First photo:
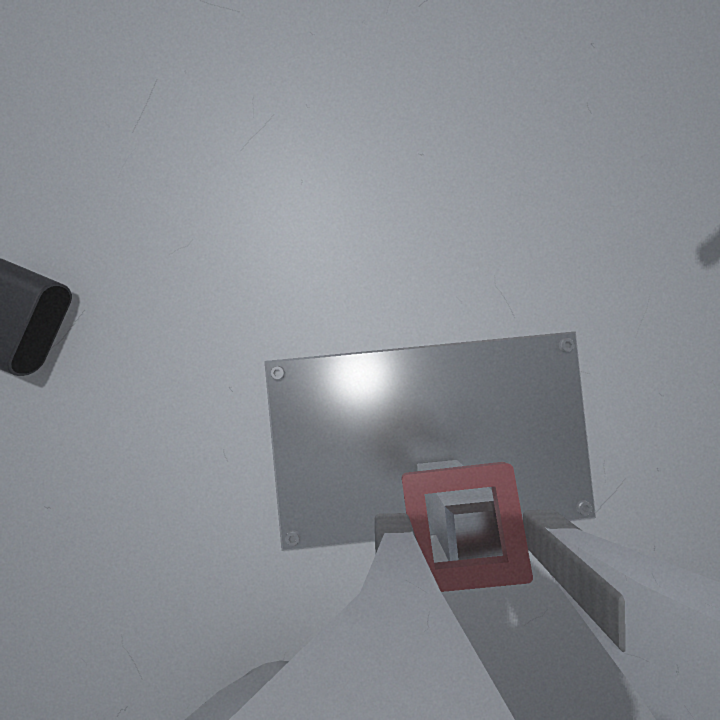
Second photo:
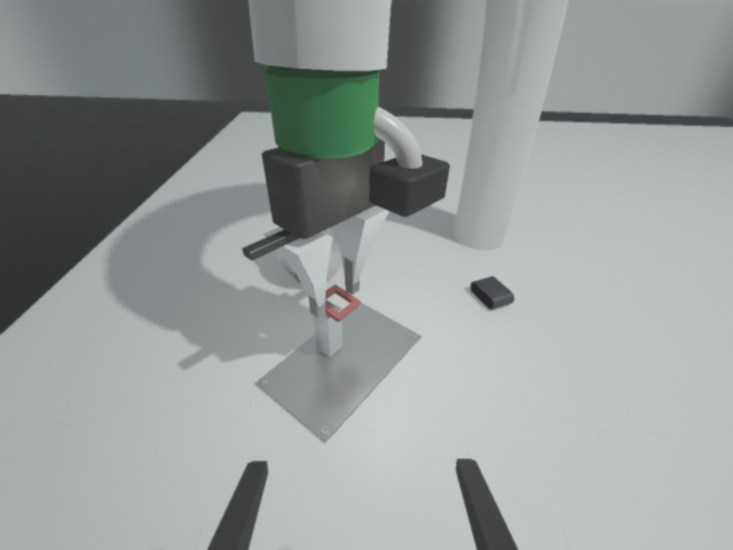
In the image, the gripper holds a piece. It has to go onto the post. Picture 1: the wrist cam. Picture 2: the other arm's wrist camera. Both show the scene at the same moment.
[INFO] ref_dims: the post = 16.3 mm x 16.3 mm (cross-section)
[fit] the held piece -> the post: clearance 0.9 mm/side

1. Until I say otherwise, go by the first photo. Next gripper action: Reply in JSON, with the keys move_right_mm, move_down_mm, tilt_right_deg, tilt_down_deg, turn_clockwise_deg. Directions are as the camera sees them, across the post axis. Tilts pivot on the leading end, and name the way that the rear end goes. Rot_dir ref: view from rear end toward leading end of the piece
{"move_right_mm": 5.5, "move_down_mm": 4.7, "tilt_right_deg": 5, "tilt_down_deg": 7, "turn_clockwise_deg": 1}
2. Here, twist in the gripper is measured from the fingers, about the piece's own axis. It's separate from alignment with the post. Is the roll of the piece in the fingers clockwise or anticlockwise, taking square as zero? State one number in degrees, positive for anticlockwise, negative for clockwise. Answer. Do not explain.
6
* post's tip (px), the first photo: (479, 535)
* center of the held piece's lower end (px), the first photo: (462, 522)
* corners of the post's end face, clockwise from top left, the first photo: (453, 514), (499, 510), (504, 556), (458, 561)
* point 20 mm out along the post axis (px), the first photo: (510, 578)
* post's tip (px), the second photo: (327, 307)
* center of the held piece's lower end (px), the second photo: (336, 304)
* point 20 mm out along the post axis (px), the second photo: (326, 288)
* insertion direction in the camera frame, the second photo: [-0.03, 0.79, 0.61]
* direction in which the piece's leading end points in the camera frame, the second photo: [-0.18, 0.76, 0.62]
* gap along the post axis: 3 mm
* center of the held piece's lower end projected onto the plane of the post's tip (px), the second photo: (336, 307)
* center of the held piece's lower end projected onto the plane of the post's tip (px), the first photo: (458, 518)
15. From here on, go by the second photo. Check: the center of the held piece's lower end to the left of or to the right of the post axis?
right
